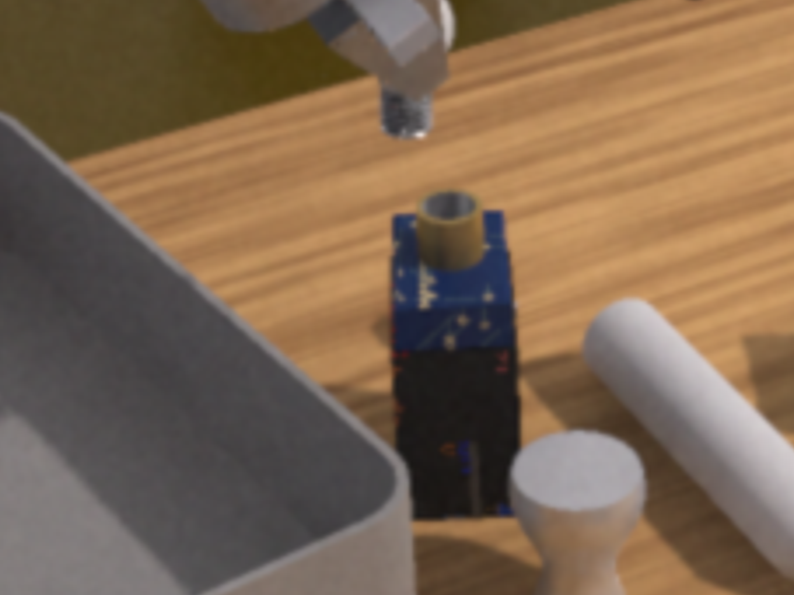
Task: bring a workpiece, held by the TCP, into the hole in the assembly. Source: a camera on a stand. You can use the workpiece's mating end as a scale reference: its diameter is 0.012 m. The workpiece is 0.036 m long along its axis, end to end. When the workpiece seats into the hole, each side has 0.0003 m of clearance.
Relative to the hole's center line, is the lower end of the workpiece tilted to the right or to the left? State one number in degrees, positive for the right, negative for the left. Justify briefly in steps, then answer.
Lower end at [406, 128]
10 mm back along its center line: [405, 88]
If it were straight, that would be at [404, 89]
The difference has a component of 1.6 px to the right
At about 4.43 px/mm, that's 1.6 / 4.43 = 0.4 mm
Its top leans asin(0.4 / 10) = 2° that way, so its lower end points to the left
=> -2
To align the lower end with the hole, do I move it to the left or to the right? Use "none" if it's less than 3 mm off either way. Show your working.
Lower end at [406, 128], hole at [449, 205]
Gap along the axis ≈ 23.6 mm
Pushed straight in, it lands at [410, 216]
Its miss has a component of 38.6 px to the left
Scale that way ≈ 4.31 px/mm
Offset = 38.6 / 4.31 = 9.0 mm
=> right
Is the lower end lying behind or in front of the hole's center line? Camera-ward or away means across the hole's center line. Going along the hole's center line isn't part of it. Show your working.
Lower end at [406, 128], hole at [449, 205]
Gap along the axis ≈ 23.6 mm
Pushed straight in, it lands at [410, 216]
Its miss has a component of 8.8 px toward the viewer
Scale that way ≈ 2.28 px/mm
Offset = 8.8 / 2.28 = 3.9 mm
=> in front
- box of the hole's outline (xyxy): [422, 191, 475, 220]
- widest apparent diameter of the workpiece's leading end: 50 px
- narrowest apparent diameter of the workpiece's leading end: 24 px
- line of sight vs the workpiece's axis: 62 deg
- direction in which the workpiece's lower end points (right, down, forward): [0.01, 0.90, 0.44]
